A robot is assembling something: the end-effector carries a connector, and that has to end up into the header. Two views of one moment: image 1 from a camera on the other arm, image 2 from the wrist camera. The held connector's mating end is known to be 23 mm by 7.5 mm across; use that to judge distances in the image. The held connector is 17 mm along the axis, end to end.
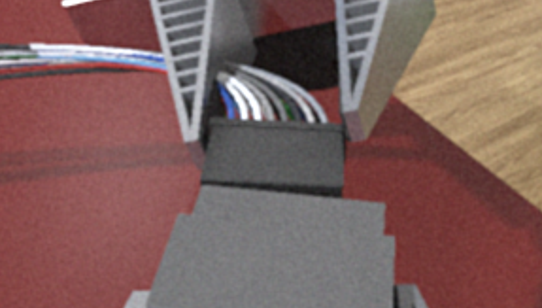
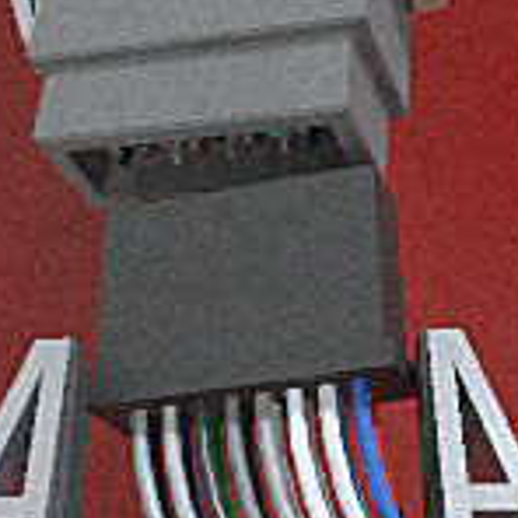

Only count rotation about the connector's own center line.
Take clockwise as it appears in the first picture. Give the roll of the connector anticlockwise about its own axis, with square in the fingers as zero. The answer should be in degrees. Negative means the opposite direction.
-17
